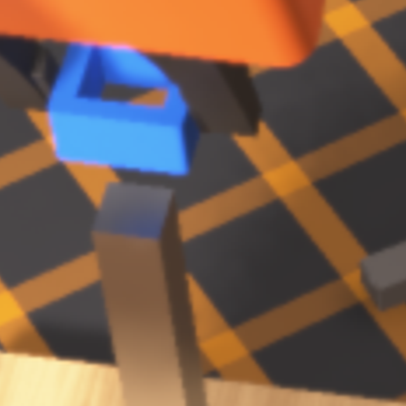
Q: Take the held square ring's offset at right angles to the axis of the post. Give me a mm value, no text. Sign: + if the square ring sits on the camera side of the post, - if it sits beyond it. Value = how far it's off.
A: -3.6
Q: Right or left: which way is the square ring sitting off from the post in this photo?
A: right
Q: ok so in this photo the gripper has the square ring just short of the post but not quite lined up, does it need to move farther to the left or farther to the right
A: farther to the left
